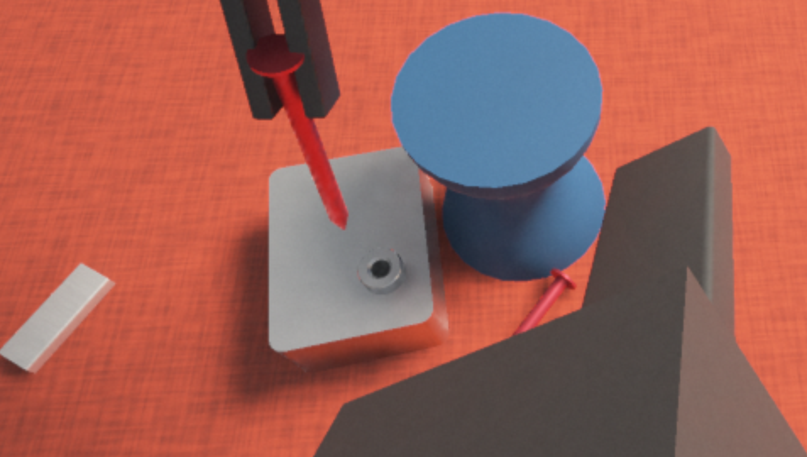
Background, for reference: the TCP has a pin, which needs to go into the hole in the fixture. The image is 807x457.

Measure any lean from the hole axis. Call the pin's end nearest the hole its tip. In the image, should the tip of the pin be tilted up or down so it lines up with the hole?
up

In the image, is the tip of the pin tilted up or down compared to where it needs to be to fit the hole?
down

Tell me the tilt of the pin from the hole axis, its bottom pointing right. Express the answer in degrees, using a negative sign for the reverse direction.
-5

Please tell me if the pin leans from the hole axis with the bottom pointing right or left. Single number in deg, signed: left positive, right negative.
5

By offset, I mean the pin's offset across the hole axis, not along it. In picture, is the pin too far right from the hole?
Yes

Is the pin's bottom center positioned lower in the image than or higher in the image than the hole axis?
Lower

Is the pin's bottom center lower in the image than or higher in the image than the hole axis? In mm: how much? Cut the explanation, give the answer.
Lower, 3.5 mm

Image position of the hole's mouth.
(379, 267)

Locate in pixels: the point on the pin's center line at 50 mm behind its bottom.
(299, 114)

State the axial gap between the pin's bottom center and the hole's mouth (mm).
37.1 mm

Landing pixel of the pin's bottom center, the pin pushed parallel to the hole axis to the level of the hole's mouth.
(380, 277)

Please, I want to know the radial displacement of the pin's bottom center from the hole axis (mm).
3.6 mm
